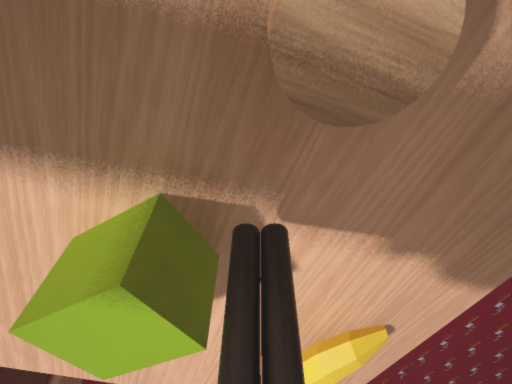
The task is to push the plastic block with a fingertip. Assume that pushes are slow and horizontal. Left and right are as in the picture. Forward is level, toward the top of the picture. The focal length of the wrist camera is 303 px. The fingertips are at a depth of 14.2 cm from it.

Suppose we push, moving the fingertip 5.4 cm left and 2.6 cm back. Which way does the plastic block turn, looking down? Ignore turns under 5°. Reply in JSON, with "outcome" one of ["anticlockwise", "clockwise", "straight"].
{"outcome": "straight"}
